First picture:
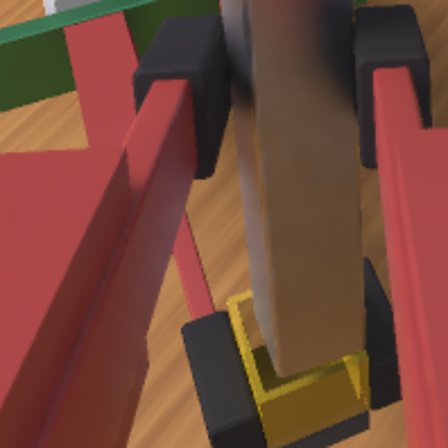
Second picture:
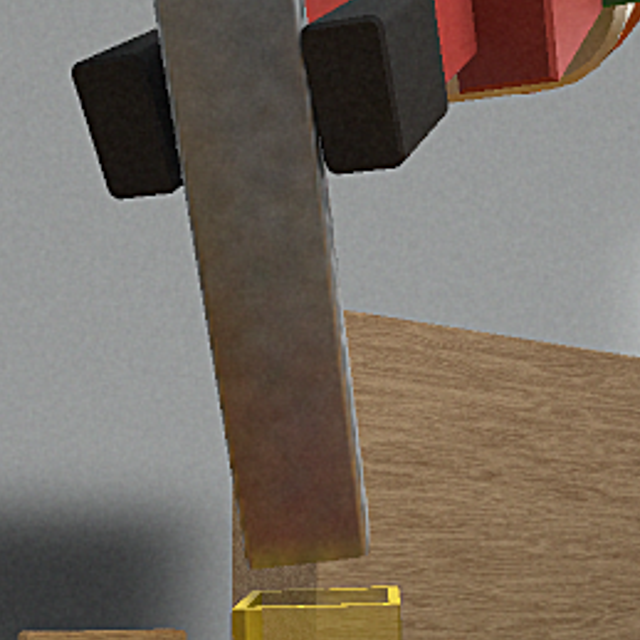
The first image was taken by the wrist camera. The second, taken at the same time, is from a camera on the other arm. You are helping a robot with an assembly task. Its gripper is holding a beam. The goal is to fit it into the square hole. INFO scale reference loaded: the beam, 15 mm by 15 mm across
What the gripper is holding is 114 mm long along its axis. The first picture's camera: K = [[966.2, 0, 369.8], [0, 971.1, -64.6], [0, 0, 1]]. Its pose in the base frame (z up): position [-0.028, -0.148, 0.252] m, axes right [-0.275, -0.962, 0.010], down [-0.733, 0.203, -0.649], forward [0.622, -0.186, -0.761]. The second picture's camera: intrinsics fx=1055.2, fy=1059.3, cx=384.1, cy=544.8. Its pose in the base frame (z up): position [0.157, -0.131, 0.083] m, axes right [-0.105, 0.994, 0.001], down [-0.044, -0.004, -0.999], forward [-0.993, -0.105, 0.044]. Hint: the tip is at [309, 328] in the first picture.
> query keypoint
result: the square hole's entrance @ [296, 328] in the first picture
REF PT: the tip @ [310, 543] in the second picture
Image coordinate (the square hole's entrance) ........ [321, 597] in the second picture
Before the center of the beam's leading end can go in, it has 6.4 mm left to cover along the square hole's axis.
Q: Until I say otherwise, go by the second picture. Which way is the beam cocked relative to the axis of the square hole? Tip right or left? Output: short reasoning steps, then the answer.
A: Tip at [310, 543]
50 mm back along its center line: [249, 117]
If it were straight, that would be at [297, 136]
The difference has a component of 44.0 px left
At about 8.59 px/mm, that's 44.0 / 8.59 = 5.1 mm
Its tail end leans asin(5.1 / 50) = 6° that way, so its tip points right
Answer: right

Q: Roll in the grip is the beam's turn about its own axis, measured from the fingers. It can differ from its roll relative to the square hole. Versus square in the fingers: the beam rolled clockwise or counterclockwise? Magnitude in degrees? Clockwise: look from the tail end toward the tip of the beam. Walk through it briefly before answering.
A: Across its tip, its midline runs from [251, 549] to [369, 536]
Square in the fingers, that would run from [256, 543] to [366, 542]
So it's rolled about 19° counterclockwise
Answer: 19° counterclockwise

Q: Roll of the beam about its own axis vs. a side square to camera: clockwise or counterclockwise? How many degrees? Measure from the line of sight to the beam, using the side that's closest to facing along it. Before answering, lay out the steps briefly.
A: Across its tip, its midline runs from [251, 549] to [369, 536]
Square to the camera, that would run from [251, 551] to [369, 534]
So it's rolled about 5° clockwise
Answer: 5° clockwise

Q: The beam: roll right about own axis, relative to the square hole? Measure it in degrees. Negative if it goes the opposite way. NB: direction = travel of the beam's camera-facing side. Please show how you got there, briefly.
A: Across its tip, its midline runs from [251, 549] to [369, 536]
Matched to the square hole, that would run from [251, 549] to [369, 536]
So it's rolled about 0°
Answer: 0

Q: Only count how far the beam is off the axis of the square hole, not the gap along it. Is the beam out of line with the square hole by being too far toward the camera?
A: No

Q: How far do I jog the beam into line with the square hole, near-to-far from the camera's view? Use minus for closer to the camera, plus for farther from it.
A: -3.9 mm

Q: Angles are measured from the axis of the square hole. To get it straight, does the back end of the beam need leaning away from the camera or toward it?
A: Away from the camera

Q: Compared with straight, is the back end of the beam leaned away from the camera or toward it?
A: Toward the camera
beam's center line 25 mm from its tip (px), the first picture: [300, 212]
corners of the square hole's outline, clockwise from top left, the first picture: [236, 302], [325, 269], [358, 354], [264, 393]
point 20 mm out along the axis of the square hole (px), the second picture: [315, 433]
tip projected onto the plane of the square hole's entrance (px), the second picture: [312, 593]
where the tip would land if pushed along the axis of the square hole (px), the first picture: [310, 345]

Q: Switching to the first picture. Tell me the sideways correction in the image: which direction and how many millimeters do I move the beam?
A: Left, 2.1 mm

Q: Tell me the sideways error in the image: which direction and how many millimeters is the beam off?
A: Right, 2.1 mm
